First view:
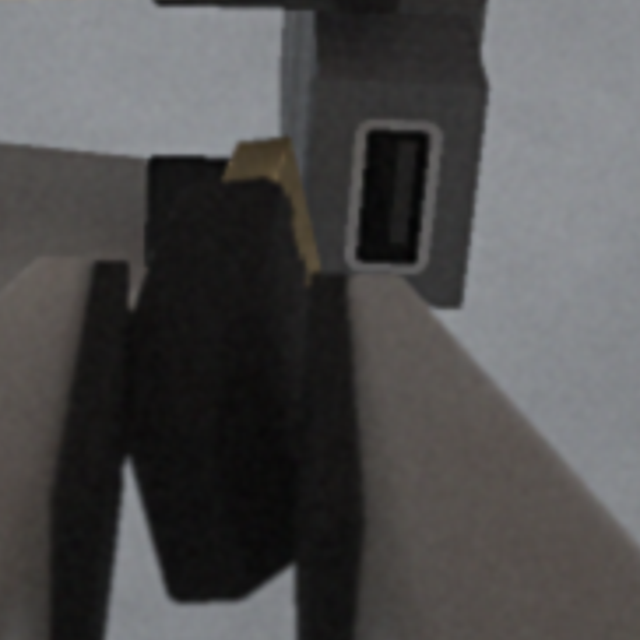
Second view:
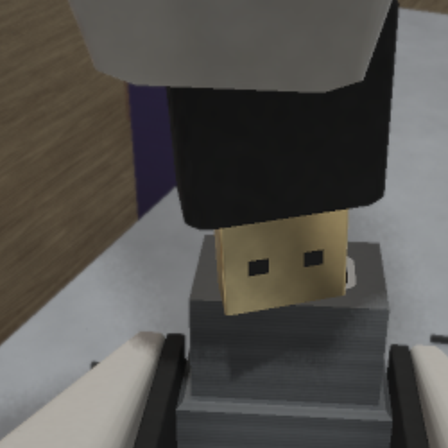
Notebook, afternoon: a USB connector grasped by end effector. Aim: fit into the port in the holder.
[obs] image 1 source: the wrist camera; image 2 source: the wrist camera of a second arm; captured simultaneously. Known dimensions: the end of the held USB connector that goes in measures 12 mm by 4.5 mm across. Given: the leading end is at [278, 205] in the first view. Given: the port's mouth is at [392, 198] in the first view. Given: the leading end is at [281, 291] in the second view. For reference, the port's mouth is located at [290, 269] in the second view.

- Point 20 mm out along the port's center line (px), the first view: [414, 353]
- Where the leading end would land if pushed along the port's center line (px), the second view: [280, 319]
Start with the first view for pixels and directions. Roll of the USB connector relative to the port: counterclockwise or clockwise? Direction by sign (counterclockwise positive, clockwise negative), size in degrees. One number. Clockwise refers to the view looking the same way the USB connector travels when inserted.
15.4
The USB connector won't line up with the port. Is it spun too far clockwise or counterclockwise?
It's spun 15.4° too far counterclockwise.
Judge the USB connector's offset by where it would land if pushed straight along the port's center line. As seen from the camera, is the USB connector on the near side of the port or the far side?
near
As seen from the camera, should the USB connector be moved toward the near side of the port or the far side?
far
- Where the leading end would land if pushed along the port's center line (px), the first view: [278, 183]
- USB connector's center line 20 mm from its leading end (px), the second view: [278, 118]
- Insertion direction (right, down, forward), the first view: [0.03, -0.38, 0.92]
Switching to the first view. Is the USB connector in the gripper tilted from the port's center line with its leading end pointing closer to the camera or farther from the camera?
Farther
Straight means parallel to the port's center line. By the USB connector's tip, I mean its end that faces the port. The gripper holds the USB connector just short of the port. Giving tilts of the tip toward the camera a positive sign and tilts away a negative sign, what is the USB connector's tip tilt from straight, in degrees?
-3.4°
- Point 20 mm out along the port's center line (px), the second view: [298, 101]
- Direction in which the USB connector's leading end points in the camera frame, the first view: [0.18, -0.33, 0.93]
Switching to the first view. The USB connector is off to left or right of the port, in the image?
Left
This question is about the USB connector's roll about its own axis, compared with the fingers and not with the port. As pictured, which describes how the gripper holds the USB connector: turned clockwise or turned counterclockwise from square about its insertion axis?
It's held turned counterclockwise from square.
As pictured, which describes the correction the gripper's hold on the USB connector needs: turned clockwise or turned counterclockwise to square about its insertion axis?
It needs to be turned clockwise.
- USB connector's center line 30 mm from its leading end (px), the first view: [209, 448]
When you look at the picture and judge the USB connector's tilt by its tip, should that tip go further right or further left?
The tip should go further left.
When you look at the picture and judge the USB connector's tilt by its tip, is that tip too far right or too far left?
The tip is too far right.
